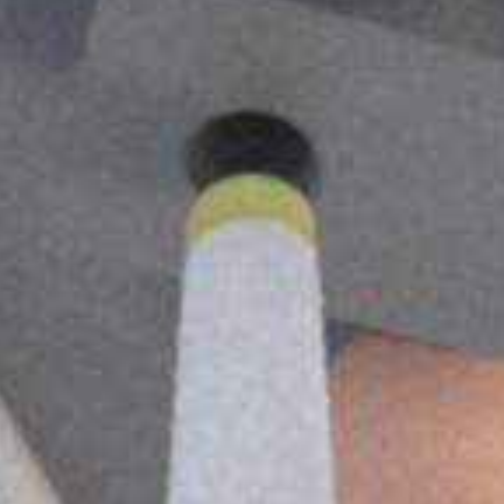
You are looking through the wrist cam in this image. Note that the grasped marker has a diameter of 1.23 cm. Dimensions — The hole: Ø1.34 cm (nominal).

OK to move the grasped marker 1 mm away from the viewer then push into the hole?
Yes. It's already straight, so go ahead.
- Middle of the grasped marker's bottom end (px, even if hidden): (251, 224)
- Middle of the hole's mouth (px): (250, 172)
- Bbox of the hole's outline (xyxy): [186, 115, 314, 226]
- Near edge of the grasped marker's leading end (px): (253, 178)
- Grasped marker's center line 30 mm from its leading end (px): (251, 428)
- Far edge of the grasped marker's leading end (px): (249, 267)
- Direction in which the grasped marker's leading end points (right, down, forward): [-0.01, -0.58, 0.81]
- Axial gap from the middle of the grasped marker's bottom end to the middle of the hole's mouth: 11 mm
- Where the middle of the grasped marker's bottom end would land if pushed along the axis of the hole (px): (253, 164)
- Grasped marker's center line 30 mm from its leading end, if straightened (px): (241, 427)
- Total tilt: 1°
